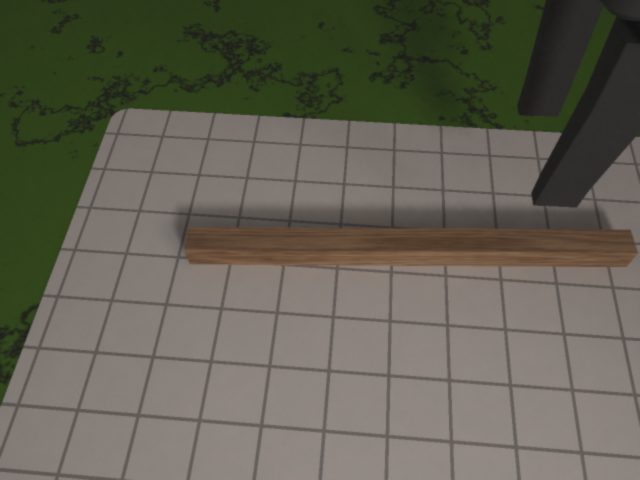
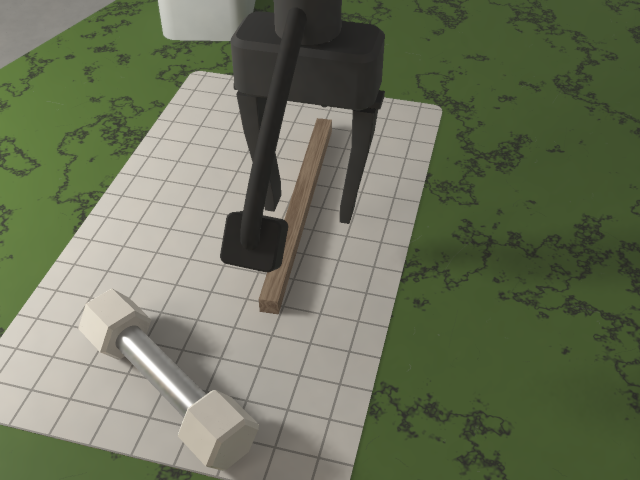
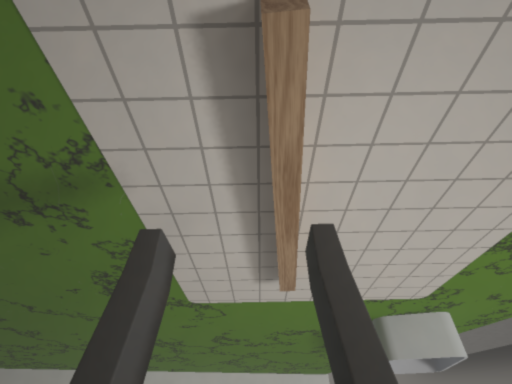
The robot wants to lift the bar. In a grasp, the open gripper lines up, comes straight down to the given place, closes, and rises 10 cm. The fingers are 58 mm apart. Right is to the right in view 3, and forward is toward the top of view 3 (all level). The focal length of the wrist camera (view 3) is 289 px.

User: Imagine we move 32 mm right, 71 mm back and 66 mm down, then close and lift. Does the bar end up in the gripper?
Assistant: Yes.

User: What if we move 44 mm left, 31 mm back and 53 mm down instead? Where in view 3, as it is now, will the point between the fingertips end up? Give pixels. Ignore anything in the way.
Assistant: (170, 190)

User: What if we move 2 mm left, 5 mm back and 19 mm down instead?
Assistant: (234, 212)
